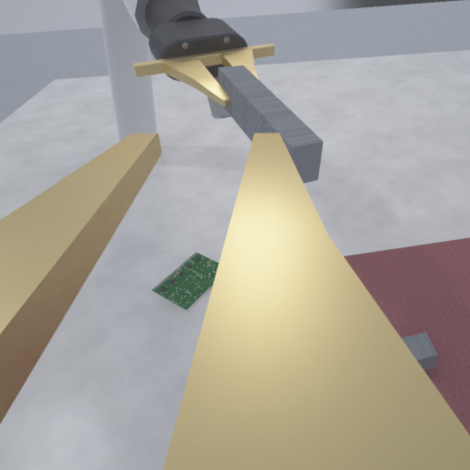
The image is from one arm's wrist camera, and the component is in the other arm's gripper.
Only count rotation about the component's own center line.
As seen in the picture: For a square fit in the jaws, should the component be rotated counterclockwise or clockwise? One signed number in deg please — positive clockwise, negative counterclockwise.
-4
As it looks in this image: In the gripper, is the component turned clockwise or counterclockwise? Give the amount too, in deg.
4° clockwise
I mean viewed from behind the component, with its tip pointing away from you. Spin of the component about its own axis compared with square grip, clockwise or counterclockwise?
counterclockwise
